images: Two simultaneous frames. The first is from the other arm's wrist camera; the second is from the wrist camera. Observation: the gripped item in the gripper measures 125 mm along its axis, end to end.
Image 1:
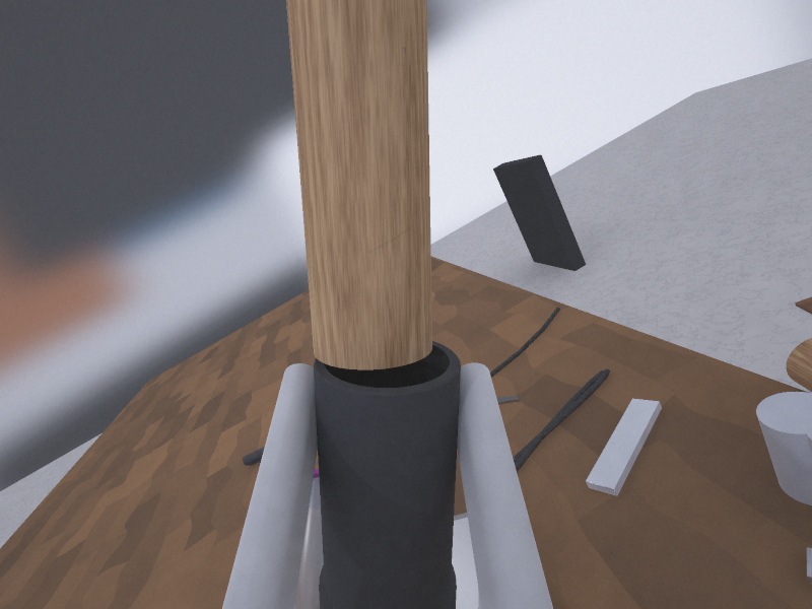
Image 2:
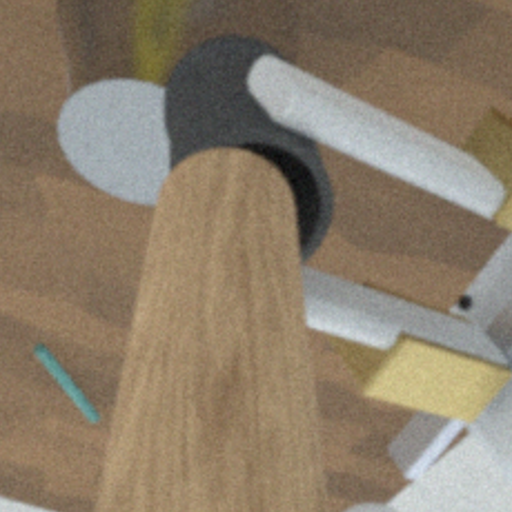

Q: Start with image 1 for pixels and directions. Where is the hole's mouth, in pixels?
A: (387, 359)

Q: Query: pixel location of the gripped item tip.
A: (373, 347)

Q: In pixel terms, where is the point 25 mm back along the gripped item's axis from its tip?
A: (368, 239)

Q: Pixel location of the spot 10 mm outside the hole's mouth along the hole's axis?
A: (387, 316)

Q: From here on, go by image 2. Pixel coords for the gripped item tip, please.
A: (224, 215)

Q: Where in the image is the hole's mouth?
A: (251, 210)

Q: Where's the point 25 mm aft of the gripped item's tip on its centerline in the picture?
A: (222, 272)

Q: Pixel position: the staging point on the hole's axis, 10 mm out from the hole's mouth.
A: (255, 231)

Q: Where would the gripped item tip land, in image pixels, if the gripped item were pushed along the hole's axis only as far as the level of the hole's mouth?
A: (224, 213)

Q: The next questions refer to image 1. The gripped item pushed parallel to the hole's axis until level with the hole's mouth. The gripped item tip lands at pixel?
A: (373, 351)

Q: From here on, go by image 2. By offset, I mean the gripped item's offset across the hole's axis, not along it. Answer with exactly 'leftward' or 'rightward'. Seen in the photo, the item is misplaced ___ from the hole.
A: leftward

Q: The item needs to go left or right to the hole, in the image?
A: Right

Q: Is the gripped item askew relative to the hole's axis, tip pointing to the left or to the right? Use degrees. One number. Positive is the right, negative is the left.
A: +4

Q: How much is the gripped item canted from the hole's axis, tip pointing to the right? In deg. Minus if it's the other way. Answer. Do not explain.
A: +4

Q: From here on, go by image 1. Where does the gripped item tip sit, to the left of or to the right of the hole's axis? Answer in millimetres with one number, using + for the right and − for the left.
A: -3.1

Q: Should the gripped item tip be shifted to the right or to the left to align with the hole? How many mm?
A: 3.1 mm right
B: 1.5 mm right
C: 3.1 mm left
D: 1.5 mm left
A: A

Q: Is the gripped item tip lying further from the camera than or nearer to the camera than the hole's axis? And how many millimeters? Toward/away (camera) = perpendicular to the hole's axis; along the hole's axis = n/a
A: 4.4 mm further

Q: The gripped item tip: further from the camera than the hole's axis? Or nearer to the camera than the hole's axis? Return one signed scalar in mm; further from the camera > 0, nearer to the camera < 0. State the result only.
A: +4.4
